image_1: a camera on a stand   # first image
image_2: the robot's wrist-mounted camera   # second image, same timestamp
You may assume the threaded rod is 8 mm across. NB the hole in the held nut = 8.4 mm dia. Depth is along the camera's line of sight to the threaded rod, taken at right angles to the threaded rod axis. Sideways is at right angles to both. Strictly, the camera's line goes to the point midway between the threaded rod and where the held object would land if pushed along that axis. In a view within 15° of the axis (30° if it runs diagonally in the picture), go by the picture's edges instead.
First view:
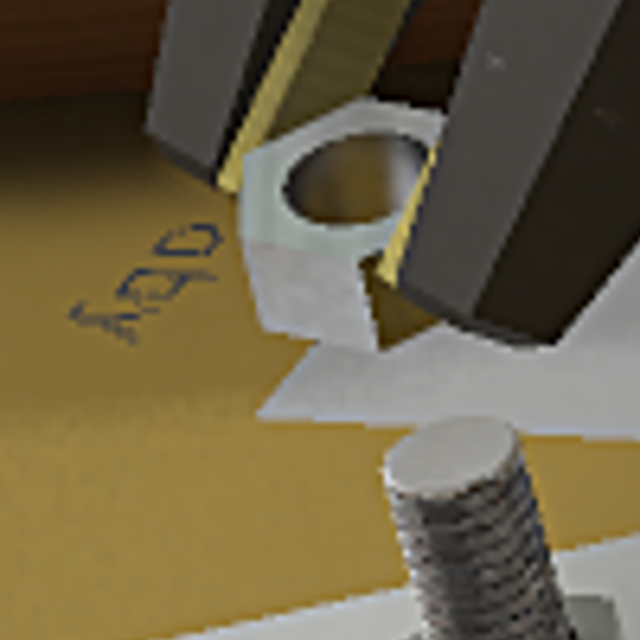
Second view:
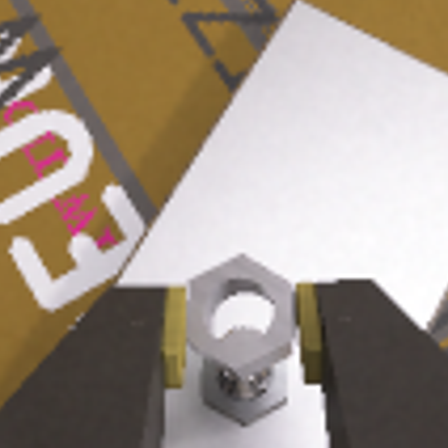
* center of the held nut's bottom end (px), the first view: (383, 274)
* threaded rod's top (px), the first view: (450, 451)
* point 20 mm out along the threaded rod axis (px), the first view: (371, 154)
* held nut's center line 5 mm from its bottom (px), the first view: (366, 204)
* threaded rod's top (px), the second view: (244, 353)
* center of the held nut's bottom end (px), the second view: (245, 325)
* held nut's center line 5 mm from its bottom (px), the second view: (240, 314)
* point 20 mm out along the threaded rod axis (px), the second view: (243, 319)
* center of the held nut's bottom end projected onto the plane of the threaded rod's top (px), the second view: (245, 345)
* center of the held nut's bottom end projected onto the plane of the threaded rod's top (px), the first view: (432, 459)
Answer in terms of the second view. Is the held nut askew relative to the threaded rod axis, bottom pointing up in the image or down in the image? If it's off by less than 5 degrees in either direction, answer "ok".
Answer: ok
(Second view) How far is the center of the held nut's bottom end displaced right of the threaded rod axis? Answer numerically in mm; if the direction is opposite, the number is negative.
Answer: 0.2
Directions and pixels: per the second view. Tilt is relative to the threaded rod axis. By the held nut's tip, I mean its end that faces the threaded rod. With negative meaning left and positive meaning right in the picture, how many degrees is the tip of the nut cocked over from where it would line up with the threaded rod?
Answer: 7°
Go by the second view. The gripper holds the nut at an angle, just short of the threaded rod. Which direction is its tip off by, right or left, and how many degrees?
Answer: Right, 7 degrees
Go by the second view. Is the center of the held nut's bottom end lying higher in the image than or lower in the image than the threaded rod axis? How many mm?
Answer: higher, 1.1 mm
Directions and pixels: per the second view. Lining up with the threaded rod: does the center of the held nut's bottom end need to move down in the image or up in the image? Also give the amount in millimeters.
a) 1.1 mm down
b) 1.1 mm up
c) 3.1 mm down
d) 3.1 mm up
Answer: a
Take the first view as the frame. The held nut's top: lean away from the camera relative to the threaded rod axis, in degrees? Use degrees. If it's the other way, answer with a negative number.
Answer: -7
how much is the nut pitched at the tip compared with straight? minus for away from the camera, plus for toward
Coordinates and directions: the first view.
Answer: -7°
